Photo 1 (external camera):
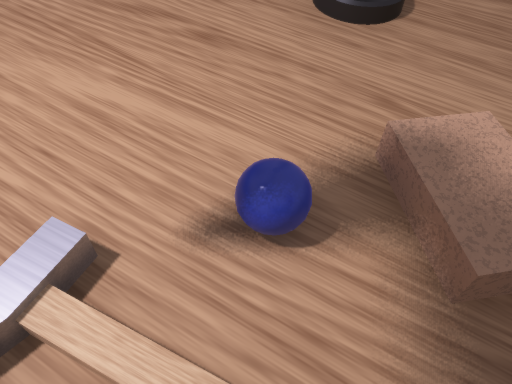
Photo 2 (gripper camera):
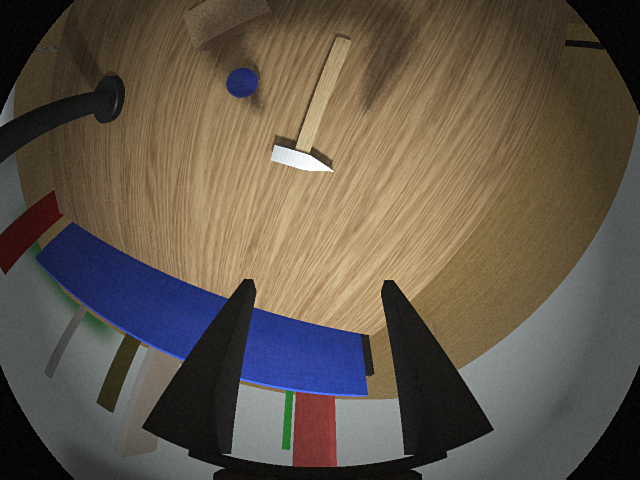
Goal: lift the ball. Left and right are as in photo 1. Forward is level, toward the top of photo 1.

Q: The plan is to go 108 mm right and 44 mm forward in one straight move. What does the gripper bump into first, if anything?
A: Nothing
